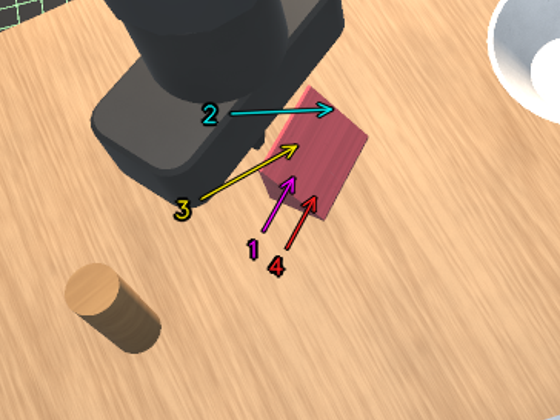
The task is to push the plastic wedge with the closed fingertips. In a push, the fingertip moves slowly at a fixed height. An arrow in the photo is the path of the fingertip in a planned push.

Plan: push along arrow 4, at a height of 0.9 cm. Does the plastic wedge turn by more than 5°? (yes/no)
yes

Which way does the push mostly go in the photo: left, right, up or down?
up

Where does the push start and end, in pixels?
From (286, 248) to (314, 197)
